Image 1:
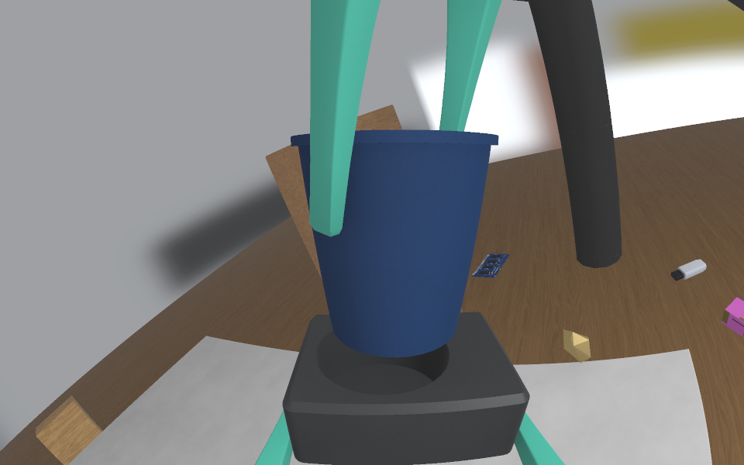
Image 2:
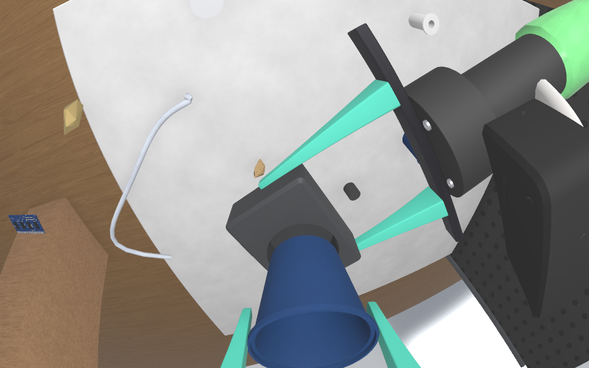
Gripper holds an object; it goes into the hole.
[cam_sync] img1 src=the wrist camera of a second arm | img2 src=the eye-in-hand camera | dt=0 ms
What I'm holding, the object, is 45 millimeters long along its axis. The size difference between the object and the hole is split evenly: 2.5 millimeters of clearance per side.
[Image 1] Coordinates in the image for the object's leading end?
[394, 321]
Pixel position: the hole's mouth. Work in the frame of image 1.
[382, 350]
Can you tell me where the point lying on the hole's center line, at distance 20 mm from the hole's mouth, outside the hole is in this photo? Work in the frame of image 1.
[382, 283]
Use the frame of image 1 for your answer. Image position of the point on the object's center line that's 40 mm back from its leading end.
[394, 156]
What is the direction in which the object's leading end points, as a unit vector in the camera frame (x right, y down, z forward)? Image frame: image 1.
[0.02, 0.97, 0.26]
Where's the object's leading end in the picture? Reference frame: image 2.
[304, 262]
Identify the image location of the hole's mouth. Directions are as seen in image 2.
[303, 254]
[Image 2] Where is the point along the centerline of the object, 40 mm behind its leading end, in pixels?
[312, 336]
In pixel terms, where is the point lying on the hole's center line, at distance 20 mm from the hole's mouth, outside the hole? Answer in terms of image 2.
[306, 282]
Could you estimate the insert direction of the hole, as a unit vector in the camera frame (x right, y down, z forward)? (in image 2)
[-0.04, -0.42, 0.91]
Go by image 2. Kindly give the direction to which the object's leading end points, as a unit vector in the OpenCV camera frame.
[-0.04, -0.42, 0.91]
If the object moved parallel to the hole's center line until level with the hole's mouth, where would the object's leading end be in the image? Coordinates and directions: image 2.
[303, 248]
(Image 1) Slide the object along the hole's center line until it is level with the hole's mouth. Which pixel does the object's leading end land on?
[393, 354]
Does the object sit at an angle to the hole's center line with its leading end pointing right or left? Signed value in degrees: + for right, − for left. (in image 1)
0
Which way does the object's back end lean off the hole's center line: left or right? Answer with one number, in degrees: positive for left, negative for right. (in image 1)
0
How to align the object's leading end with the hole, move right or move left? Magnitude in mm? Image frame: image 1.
left, 2.9 mm
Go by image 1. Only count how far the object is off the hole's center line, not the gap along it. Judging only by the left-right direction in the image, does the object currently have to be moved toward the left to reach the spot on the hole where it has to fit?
Yes
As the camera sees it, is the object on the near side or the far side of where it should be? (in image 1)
the near side
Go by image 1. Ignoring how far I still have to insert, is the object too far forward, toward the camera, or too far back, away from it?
It's too far forward.
